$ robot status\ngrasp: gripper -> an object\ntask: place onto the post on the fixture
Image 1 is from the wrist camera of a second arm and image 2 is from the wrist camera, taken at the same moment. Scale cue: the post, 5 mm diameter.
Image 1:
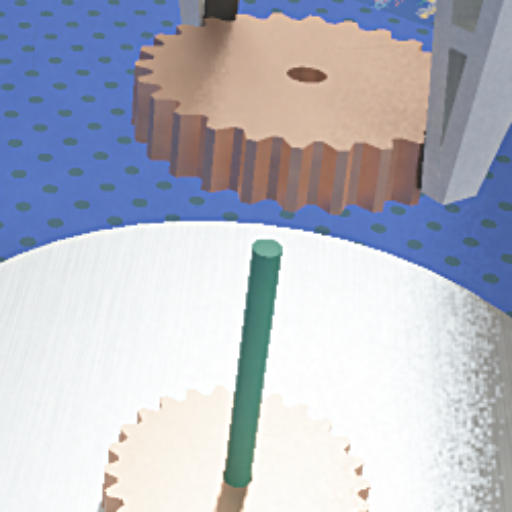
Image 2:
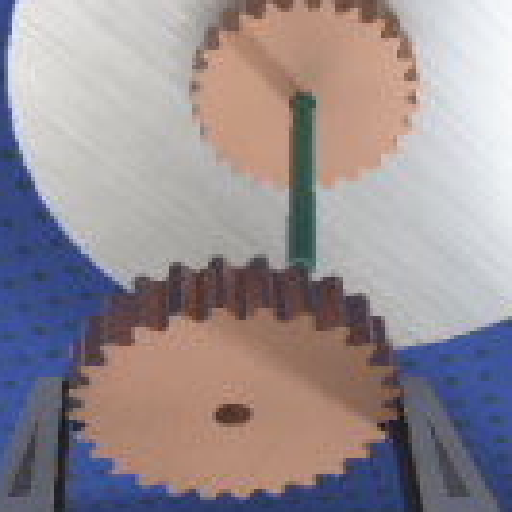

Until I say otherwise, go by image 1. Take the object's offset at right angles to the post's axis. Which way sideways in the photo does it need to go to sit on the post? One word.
left
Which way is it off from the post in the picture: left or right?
Right
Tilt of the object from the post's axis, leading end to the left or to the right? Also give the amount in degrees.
right, 1 deg
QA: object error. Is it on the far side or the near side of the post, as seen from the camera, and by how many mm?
Near side, 12.8 mm
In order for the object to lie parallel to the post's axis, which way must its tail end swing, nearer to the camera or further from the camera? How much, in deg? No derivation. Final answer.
nearer, 7 deg
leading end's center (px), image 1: (300, 133)
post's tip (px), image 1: (267, 247)
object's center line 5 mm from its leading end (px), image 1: (303, 101)
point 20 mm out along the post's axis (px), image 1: (281, 143)
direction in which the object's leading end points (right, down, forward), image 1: [-0.07, 0.90, 0.43]
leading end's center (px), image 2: (229, 365)
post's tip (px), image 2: (300, 267)
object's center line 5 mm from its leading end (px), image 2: (231, 392)
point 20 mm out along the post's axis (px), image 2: (300, 351)
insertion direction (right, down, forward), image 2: [0.10, -0.72, 0.69]
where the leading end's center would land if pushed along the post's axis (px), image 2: (239, 235)
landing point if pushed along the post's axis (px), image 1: (277, 298)
